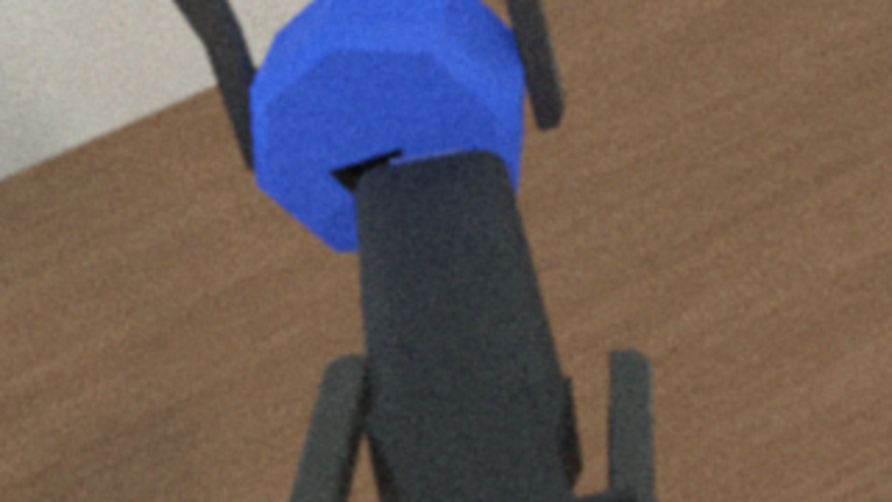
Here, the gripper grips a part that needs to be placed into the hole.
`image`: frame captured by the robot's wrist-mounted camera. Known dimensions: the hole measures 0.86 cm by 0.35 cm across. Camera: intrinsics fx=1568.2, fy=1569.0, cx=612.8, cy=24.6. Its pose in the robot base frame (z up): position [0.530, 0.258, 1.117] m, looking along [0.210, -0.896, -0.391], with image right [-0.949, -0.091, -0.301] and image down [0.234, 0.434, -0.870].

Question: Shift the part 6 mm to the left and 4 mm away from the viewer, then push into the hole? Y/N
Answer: No. Tilt the part's rear end 9 degrees to the left and 6 degrees away from the viewer, pivoting on its tip. Turn it 14 degrees anticlockwise, as seen from its rear end. Then make that move, and slide it straight in.
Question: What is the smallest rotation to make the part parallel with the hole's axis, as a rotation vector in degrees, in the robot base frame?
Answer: [0, 0, -11]
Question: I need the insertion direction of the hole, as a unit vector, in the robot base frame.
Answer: [0.08, -1.00, 0.02]
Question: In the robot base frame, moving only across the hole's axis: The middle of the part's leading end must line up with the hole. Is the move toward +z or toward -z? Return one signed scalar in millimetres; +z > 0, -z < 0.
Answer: 0
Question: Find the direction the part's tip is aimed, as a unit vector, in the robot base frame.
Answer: [0.28, -0.96, 0.02]
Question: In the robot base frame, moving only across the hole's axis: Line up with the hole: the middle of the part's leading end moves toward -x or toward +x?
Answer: +x
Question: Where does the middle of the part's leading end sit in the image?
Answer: (429, 165)
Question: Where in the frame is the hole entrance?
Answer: (371, 173)
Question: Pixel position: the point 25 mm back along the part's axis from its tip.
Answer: (449, 287)
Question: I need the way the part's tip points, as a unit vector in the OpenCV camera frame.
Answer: [-0.18, -0.37, 0.91]
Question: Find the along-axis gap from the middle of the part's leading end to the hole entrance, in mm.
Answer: 2
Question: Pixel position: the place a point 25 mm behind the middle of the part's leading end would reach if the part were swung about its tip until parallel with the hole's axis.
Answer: (399, 304)
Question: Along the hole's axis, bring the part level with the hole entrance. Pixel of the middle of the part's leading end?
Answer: (431, 154)
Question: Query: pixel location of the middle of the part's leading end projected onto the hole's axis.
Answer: (368, 184)
